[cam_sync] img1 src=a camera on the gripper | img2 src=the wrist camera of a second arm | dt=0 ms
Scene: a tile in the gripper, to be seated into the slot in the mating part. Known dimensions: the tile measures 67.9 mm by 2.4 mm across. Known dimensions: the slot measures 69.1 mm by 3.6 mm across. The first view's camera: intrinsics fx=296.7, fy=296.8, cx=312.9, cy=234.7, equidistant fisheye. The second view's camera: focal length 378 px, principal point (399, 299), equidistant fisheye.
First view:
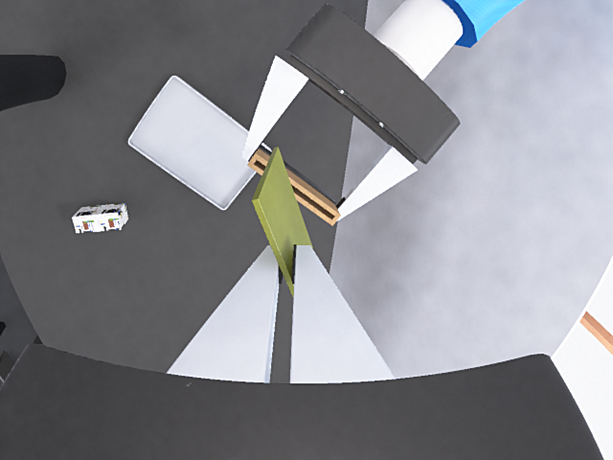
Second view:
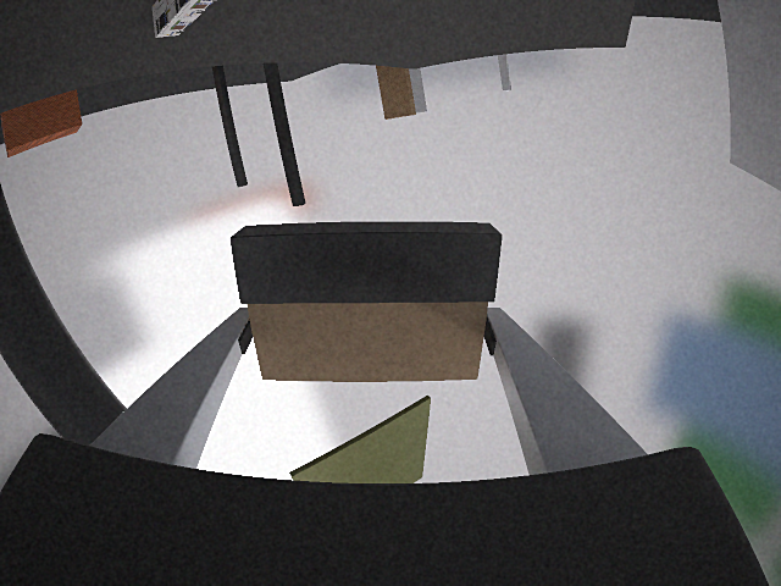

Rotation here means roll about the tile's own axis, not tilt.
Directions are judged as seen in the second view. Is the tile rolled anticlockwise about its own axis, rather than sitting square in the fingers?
No

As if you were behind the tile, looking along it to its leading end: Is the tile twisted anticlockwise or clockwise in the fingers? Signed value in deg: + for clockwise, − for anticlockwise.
-16.8
